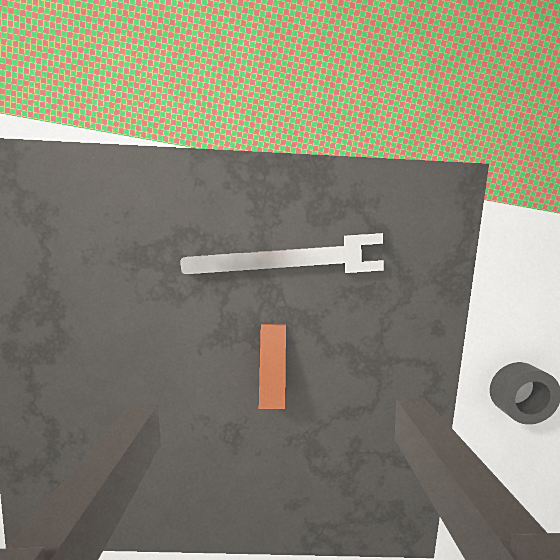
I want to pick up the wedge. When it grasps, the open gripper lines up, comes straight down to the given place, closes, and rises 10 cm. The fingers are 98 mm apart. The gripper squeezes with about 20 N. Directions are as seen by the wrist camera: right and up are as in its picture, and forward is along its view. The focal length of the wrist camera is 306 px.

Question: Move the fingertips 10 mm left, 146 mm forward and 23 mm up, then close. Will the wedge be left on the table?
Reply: Yes.

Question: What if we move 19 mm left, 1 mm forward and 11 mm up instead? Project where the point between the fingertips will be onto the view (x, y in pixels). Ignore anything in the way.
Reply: [233, 394]

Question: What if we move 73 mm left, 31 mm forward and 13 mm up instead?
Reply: [138, 367]

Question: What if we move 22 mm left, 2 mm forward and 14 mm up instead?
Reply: [226, 384]

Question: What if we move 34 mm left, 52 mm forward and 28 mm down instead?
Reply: [220, 428]

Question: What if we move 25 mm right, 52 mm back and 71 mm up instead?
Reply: [378, 231]

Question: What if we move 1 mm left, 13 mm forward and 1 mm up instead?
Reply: [275, 405]

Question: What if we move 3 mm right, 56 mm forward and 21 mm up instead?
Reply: [283, 343]

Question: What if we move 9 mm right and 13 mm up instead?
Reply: [300, 388]
